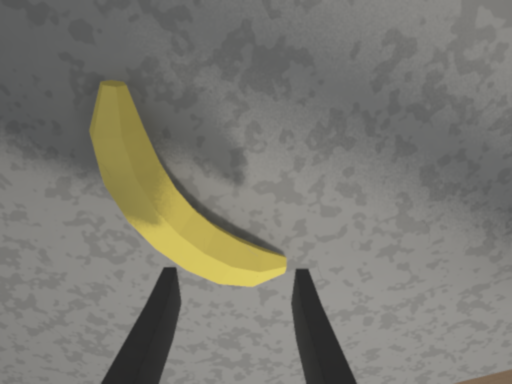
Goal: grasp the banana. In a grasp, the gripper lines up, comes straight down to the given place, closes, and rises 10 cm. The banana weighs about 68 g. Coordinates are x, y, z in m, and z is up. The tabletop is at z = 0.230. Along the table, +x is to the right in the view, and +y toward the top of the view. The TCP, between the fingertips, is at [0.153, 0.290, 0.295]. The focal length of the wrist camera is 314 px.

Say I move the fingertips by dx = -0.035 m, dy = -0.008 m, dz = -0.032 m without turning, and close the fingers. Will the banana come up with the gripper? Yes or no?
No
